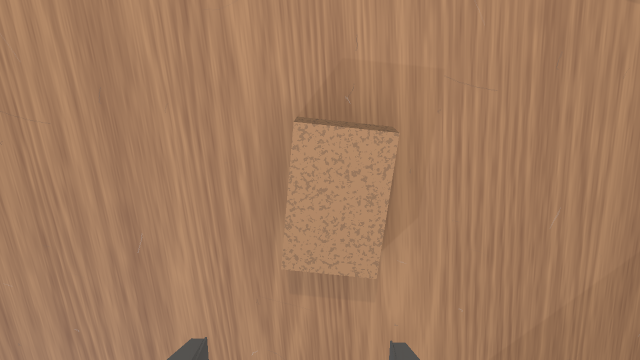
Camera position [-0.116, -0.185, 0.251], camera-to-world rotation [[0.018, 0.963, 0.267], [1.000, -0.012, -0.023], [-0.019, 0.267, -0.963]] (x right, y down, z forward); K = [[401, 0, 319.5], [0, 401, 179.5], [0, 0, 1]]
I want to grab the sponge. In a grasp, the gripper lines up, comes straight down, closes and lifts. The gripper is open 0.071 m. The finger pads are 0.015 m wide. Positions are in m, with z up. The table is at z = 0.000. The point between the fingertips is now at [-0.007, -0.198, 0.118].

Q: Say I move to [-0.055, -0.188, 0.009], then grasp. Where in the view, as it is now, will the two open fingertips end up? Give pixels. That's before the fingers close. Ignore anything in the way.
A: [266, 169] and [380, 171]

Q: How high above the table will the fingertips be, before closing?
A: 0.009 m

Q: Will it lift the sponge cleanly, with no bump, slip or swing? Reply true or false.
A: false

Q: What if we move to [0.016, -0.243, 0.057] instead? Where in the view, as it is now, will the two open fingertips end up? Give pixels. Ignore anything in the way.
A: [163, 314] and [290, 317]

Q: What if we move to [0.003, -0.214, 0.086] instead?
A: [196, 326] and [344, 329]

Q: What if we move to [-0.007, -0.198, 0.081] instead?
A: [230, 300] and [378, 303]
